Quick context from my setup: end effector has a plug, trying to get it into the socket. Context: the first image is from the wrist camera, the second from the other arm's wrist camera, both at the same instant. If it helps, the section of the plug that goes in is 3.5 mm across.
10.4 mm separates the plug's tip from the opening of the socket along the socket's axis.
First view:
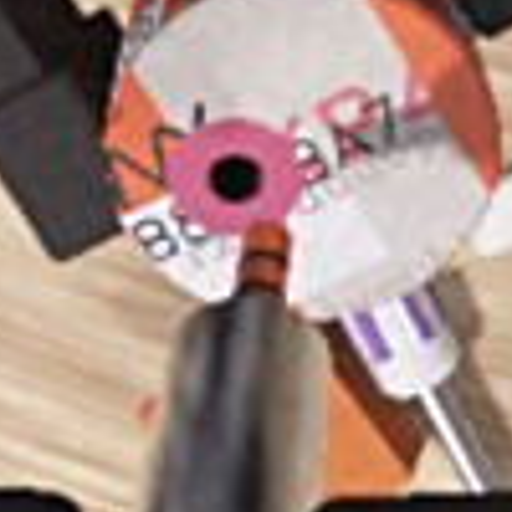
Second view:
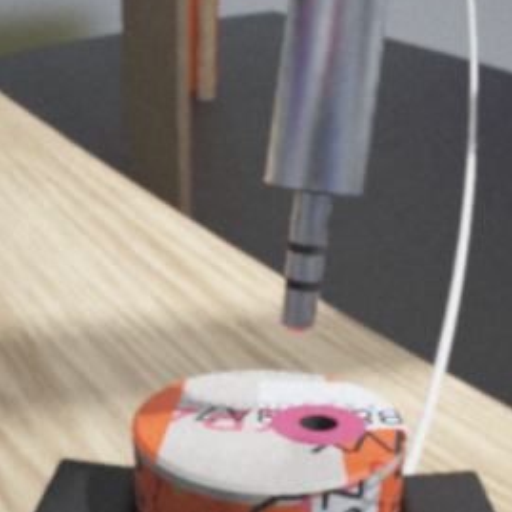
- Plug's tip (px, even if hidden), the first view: (268, 237)
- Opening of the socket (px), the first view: (235, 178)
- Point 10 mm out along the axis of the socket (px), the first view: (233, 250)
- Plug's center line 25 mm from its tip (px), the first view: (230, 481)
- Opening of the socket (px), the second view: (318, 423)
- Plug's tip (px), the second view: (296, 327)
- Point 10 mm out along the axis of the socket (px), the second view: (323, 332)
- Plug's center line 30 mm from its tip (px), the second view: (335, 21)
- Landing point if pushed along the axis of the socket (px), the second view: (293, 422)
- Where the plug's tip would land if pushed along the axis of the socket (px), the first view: (267, 163)
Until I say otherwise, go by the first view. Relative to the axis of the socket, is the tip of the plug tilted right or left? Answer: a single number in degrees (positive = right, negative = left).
5
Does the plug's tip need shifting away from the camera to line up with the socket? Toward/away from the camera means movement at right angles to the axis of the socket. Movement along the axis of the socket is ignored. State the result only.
Yes
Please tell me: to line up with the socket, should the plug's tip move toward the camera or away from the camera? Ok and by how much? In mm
Away, 1.3 mm
